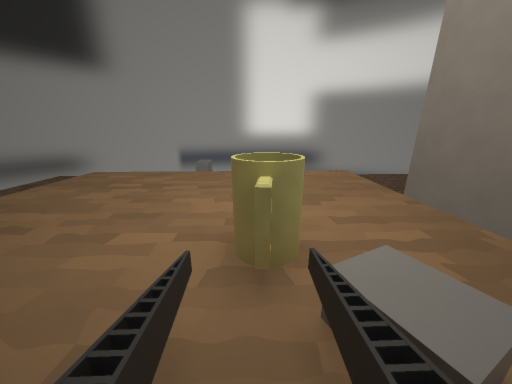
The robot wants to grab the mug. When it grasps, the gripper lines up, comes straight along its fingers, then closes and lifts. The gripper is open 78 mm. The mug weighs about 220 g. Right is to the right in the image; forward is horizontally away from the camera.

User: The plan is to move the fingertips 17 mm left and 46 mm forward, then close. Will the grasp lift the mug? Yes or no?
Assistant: Yes

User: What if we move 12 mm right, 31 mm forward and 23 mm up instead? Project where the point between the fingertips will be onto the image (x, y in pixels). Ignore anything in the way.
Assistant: (266, 209)

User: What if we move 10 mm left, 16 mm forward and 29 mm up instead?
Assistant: (235, 210)

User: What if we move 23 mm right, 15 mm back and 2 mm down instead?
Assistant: (289, 278)
